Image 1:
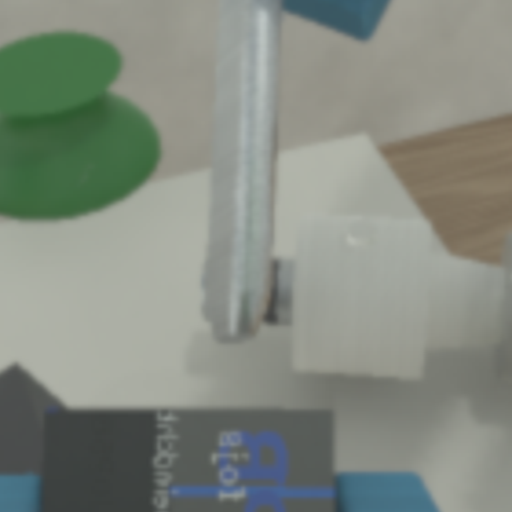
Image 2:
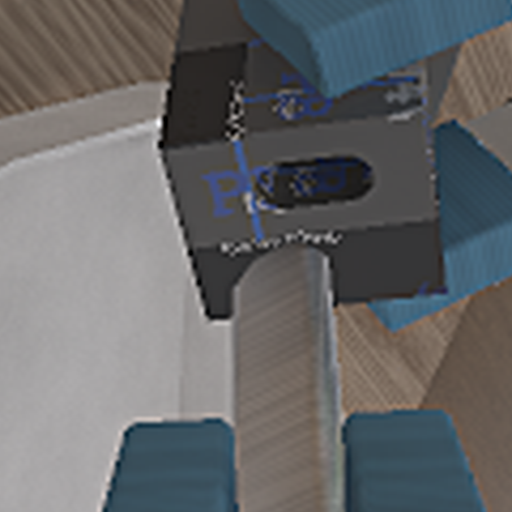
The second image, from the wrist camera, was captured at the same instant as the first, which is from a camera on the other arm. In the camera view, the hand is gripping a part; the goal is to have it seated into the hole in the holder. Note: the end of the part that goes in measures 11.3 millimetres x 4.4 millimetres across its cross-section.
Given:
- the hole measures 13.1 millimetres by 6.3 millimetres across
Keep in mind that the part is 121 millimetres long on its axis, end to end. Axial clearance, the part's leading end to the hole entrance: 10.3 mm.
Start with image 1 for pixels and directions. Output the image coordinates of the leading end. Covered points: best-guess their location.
(235, 339)

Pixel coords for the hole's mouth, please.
(254, 430)

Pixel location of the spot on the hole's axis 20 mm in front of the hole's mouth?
(257, 237)

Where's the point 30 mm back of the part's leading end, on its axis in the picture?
(247, 69)

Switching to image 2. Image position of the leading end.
(279, 258)

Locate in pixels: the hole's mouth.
(315, 182)

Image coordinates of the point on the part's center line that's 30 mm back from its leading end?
(288, 449)

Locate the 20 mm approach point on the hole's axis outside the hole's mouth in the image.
(313, 296)

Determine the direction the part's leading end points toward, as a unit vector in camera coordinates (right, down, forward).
[-0.02, -0.75, 0.66]

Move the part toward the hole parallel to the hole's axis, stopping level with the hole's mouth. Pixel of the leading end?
(281, 202)

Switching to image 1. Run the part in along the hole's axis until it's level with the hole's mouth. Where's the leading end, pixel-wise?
(233, 436)

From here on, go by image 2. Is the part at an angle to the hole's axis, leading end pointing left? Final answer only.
Yes

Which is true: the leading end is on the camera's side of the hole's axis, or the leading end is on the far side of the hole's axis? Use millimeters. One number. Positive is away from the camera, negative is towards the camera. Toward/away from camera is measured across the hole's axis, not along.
3

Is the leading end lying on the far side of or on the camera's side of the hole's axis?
Far side

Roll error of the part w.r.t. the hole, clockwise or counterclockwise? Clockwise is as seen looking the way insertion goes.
Counterclockwise

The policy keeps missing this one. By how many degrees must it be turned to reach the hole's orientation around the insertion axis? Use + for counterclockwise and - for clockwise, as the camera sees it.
-22.6°

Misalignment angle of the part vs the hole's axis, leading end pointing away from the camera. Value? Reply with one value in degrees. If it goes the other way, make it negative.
2.6
